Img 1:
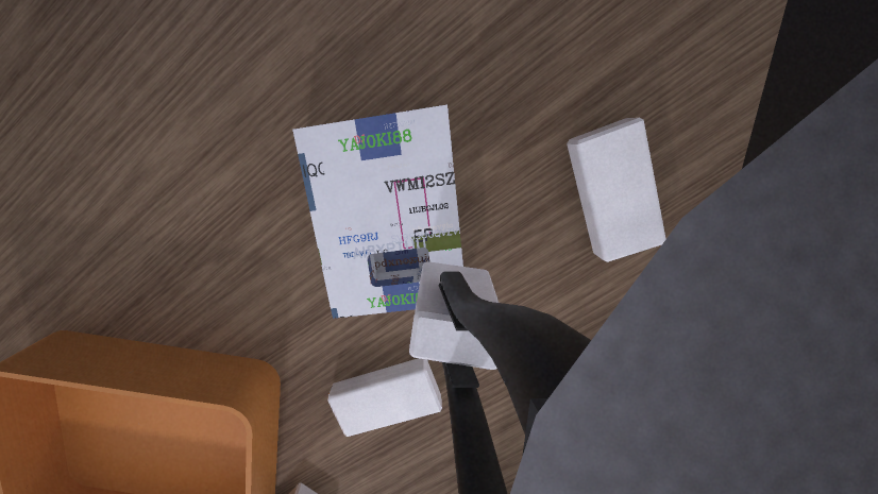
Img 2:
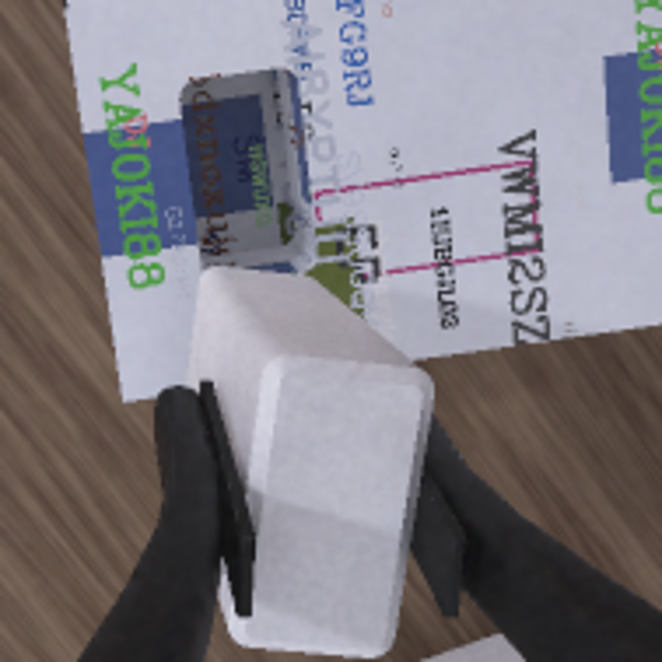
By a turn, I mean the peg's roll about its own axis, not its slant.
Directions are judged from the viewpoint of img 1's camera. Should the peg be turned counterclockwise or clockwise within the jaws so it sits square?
counterclockwise
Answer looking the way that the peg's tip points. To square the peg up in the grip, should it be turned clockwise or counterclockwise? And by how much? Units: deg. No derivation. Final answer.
counterclockwise, 6°
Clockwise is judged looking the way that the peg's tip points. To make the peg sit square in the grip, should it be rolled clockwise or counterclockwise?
counterclockwise
